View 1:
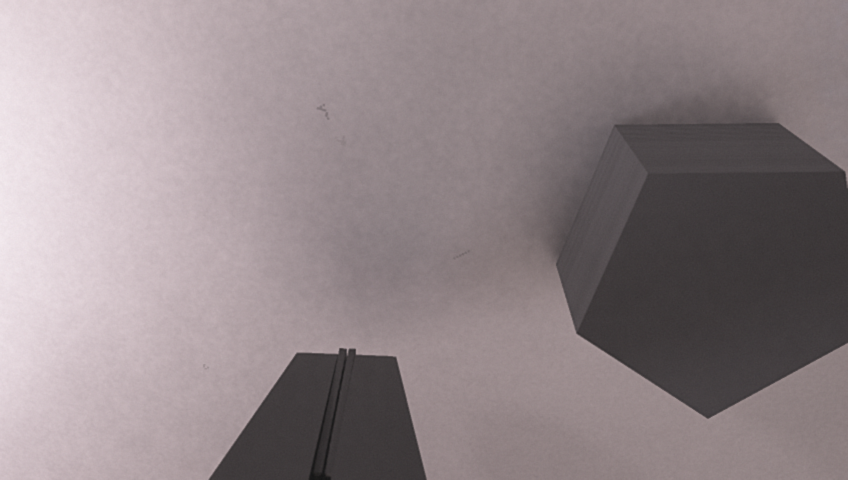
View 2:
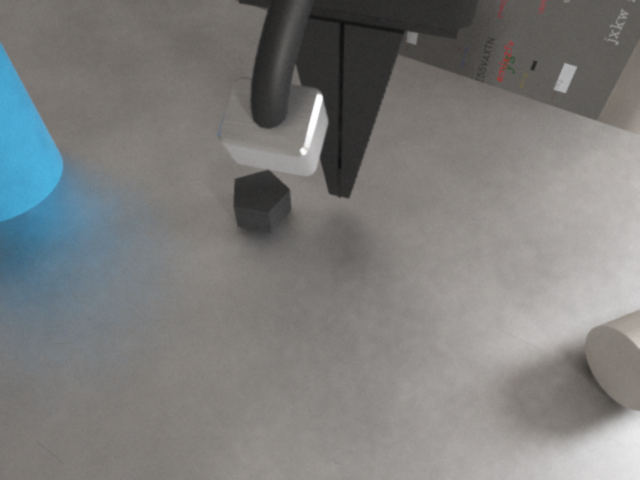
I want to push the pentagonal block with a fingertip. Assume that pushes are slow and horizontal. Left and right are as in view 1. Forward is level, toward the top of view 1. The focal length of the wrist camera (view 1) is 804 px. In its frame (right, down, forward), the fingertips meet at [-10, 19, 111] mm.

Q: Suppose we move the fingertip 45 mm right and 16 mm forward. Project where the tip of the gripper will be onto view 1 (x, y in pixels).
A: [693, 281]

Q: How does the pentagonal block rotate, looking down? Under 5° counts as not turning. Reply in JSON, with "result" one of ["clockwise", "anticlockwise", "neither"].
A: {"result": "neither"}
